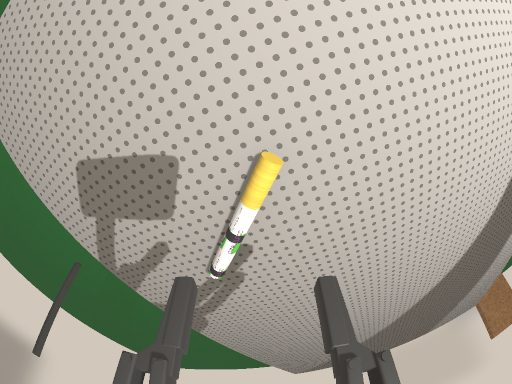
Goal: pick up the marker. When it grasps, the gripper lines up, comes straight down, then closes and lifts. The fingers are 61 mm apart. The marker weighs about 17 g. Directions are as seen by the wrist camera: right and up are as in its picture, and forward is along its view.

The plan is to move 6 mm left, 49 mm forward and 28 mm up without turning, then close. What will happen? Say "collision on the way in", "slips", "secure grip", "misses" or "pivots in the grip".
misses

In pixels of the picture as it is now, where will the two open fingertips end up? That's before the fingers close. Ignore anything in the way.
(203, 218) and (290, 218)

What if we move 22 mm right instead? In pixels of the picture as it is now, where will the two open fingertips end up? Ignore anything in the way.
(238, 285) and (353, 279)

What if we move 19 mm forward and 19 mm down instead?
(206, 299) and (305, 298)

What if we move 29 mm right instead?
(252, 285) and (365, 277)

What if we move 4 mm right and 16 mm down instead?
(206, 311) and (320, 309)

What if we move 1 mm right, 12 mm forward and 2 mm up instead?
(203, 272) and (312, 272)

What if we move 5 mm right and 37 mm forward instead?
(217, 262) and (309, 261)

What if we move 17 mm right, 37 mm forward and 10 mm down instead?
(235, 277) and (324, 274)

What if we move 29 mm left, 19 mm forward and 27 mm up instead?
(156, 224) and (258, 226)
